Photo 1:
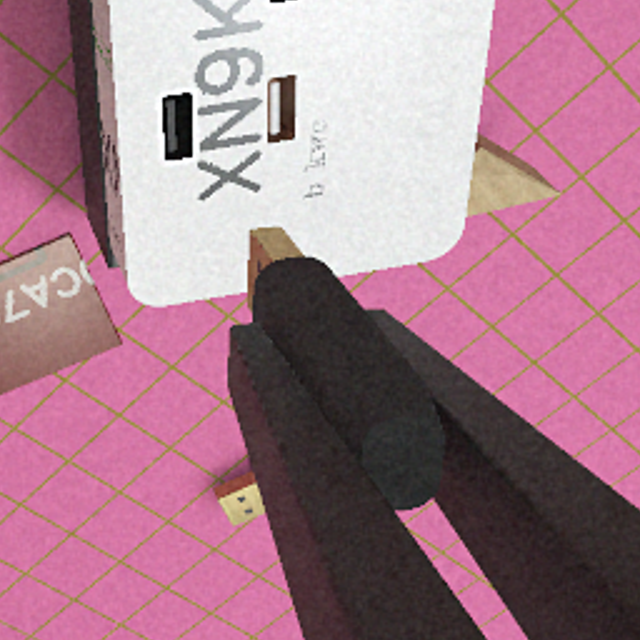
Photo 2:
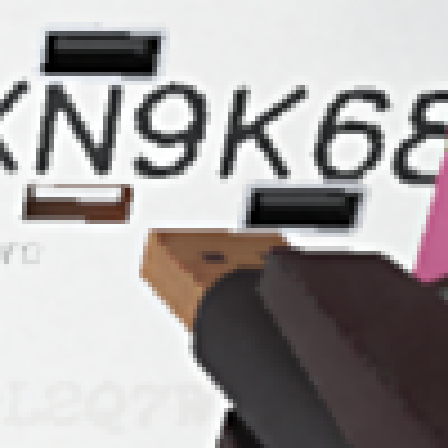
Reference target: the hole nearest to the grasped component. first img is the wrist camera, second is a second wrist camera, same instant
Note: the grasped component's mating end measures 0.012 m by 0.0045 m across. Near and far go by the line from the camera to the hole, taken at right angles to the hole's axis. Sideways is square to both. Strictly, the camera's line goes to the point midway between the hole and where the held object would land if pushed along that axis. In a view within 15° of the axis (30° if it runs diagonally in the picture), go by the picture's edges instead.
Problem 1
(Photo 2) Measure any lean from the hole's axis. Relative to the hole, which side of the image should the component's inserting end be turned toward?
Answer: Right
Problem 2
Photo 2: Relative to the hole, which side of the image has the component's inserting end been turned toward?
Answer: Left
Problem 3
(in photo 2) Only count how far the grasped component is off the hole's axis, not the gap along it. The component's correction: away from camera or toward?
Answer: Away from the camera.
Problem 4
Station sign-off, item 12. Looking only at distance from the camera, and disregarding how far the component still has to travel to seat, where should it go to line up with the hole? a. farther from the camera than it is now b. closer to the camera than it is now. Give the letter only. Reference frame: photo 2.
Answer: a
